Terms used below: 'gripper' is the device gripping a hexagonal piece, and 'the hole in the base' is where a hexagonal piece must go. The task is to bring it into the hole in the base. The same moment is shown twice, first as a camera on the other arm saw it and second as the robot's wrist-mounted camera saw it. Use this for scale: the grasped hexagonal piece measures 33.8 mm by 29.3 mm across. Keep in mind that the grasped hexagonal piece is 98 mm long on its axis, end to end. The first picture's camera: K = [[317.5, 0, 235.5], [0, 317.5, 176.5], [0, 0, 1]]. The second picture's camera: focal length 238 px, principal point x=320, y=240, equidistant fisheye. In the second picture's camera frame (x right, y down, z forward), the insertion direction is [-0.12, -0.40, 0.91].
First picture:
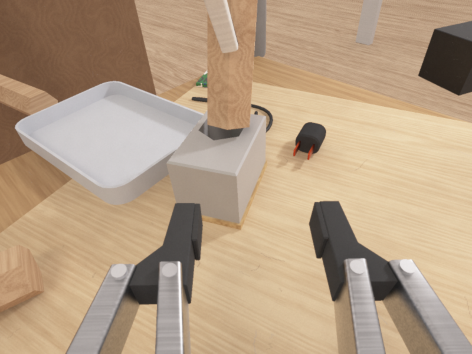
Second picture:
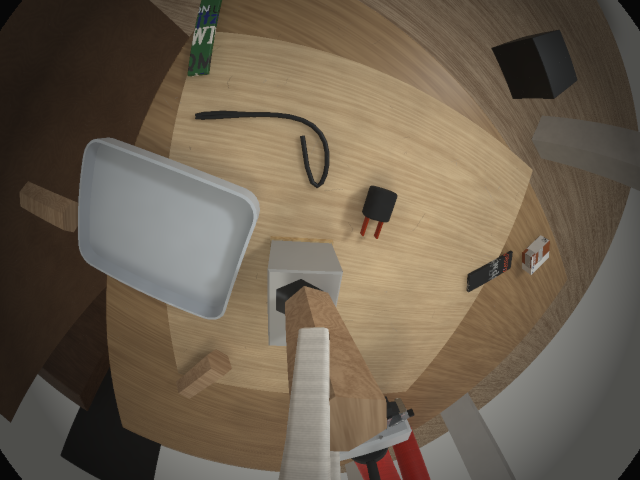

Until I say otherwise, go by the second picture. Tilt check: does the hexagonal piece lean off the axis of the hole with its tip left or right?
Left
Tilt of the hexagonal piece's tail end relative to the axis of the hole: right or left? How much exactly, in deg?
2.5° right
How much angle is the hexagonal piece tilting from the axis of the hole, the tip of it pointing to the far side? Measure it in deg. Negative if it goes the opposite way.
15.6
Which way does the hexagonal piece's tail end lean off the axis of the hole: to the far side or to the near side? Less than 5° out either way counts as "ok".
Near side
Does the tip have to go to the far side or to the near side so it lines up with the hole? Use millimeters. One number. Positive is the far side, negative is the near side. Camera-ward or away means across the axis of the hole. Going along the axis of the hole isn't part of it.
-3.1
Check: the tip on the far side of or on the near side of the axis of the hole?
Far side
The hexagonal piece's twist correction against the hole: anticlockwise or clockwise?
The twist correction is clockwise.
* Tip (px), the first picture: x=229, y=122
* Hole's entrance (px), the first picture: x=222, y=126
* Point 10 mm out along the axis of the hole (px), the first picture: x=221, y=114
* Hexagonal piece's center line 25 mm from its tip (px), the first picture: x=230, y=86
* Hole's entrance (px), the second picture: x=299, y=300
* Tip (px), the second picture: x=309, y=308
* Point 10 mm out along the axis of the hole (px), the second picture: x=299, y=310
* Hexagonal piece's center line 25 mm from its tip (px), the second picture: x=313, y=326
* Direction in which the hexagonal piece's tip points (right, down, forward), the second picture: [-0.15, -0.14, 0.98]
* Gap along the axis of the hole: 5.9 mm
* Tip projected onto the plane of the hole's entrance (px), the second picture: x=308, y=303
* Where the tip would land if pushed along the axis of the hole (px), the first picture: x=229, y=129
